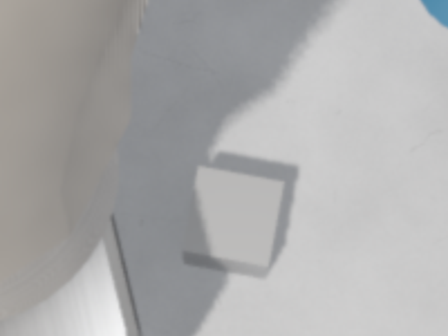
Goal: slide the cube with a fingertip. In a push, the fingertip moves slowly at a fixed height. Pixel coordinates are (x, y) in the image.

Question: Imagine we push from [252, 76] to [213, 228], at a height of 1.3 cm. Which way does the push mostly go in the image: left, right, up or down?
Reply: down

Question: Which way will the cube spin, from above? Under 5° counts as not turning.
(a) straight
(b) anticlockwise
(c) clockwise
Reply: b
